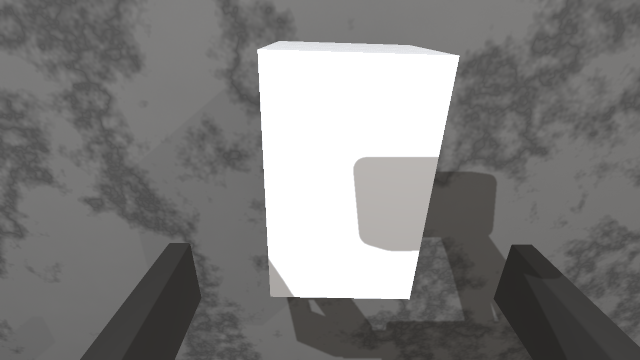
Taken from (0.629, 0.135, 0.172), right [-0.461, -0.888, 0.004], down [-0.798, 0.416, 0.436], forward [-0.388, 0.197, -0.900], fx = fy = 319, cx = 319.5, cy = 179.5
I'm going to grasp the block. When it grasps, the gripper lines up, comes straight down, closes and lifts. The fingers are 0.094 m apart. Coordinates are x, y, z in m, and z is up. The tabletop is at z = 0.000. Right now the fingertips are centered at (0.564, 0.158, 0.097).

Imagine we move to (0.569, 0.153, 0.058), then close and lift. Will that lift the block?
Yes

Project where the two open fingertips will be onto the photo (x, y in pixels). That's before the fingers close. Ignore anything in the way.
(231, 194) and (462, 195)
